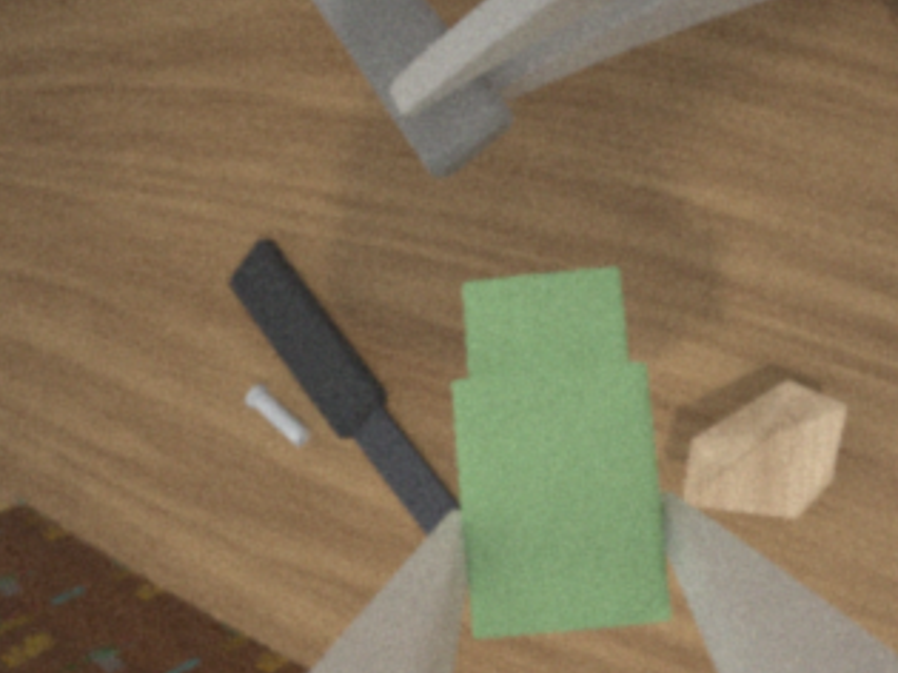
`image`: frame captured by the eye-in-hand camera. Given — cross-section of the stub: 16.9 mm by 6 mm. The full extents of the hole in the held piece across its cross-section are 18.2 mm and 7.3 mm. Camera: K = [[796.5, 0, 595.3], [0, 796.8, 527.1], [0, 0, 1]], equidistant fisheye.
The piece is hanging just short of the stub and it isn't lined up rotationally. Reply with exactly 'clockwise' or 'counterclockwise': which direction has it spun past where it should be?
clockwise

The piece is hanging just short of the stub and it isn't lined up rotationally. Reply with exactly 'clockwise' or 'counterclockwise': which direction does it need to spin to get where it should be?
counterclockwise

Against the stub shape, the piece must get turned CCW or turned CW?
CCW

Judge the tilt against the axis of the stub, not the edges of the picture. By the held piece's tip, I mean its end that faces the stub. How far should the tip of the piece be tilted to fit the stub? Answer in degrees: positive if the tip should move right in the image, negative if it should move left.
-27°

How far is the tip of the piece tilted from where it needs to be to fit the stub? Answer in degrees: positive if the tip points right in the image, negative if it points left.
+27°

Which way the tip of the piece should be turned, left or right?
It should be turned to the left.

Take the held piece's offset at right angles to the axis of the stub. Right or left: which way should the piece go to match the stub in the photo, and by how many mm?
Right, 3.5 mm

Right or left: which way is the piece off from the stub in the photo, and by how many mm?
Left, 3.5 mm

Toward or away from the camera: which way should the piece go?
Toward the camera

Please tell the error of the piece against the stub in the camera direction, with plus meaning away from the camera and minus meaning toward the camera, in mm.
+6.6 mm

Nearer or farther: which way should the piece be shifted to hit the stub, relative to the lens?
Nearer

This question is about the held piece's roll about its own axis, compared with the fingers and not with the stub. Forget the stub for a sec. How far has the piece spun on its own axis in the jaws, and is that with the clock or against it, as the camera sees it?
3 degrees against the clock

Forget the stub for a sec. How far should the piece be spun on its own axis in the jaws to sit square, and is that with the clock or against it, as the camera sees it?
3 degrees with the clock
